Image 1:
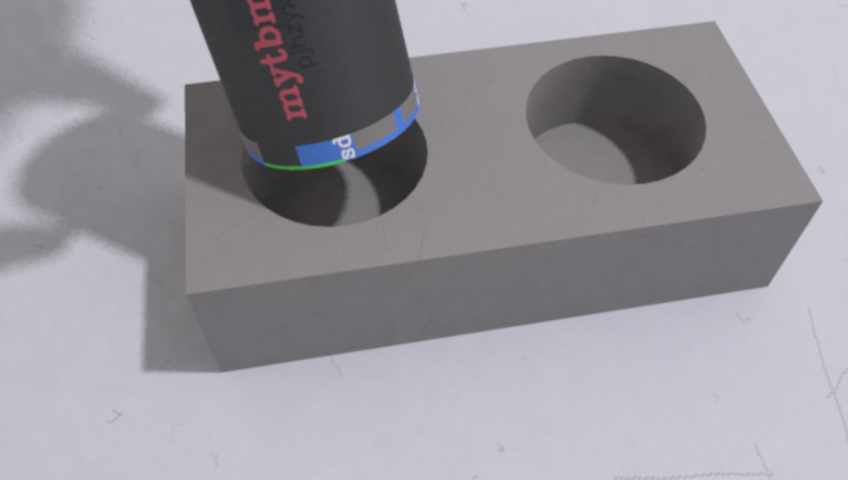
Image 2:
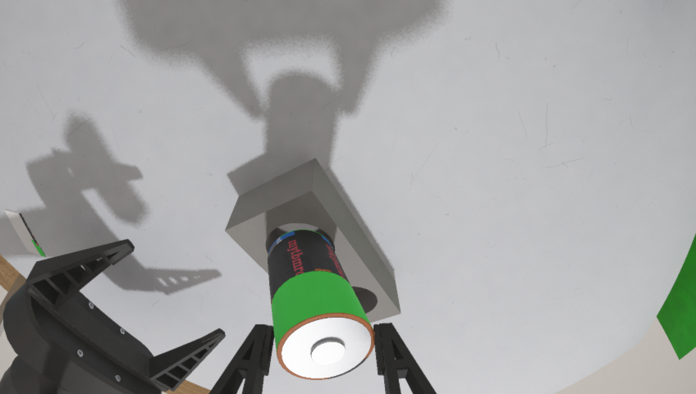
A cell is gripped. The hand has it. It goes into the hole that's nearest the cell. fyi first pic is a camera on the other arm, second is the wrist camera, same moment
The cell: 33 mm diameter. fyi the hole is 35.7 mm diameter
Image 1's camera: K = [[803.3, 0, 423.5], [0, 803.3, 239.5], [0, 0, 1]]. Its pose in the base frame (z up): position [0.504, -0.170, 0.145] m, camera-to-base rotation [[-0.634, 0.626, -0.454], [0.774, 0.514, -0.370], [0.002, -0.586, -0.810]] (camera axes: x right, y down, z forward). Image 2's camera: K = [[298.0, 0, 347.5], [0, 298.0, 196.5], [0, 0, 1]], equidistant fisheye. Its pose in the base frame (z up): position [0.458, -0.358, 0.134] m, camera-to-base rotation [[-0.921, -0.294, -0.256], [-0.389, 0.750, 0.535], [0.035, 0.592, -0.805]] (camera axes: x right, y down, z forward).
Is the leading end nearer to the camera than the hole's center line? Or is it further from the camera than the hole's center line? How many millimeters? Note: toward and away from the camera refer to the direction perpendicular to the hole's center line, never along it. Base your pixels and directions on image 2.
0 mm
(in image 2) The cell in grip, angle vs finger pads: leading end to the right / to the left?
Left
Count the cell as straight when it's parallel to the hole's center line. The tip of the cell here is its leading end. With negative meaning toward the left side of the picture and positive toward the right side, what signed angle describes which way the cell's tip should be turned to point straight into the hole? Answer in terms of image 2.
+10.5°
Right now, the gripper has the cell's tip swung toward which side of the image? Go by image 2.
Left
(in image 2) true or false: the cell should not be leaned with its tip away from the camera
true
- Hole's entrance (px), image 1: x=335, y=152
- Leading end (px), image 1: x=333, y=123
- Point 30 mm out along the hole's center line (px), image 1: x=318, y=27
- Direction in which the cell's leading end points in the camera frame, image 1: [0.21, 0.80, 0.57]
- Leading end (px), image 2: x=300, y=259
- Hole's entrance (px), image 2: x=300, y=249
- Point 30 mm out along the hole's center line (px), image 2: x=294, y=297
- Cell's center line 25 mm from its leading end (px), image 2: x=309, y=288
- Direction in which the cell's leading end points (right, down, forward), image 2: [-0.27, -0.31, 0.91]
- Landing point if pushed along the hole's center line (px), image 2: x=302, y=249
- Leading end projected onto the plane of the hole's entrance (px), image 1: x=336, y=148
